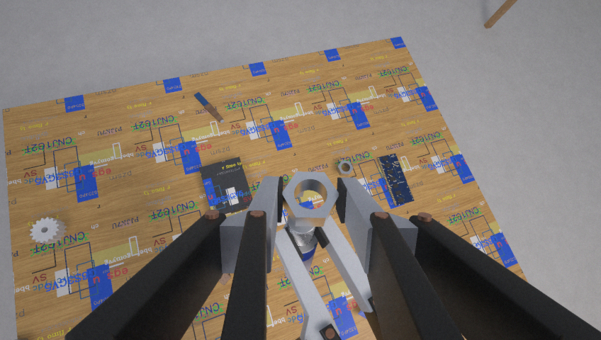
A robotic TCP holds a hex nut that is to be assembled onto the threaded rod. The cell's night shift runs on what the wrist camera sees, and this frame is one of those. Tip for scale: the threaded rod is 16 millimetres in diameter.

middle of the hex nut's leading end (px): (309, 204)
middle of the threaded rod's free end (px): (301, 219)
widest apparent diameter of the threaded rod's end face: 27 px
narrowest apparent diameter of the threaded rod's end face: 26 px
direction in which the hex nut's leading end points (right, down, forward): [-0.03, 0.49, 0.87]
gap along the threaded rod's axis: 0.1 mm
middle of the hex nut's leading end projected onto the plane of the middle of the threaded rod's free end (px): (309, 204)
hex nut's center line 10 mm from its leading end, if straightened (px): (310, 196)
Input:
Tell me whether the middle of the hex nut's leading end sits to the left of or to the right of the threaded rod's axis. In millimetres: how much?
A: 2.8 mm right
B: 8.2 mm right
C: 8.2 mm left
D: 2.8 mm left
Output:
A
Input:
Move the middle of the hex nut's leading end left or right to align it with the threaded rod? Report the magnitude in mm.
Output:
left, 2.8 mm
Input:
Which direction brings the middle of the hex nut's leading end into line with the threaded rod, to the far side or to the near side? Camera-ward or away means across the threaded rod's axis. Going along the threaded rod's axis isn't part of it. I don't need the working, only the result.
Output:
near side
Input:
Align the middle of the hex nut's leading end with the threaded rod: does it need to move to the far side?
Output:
no
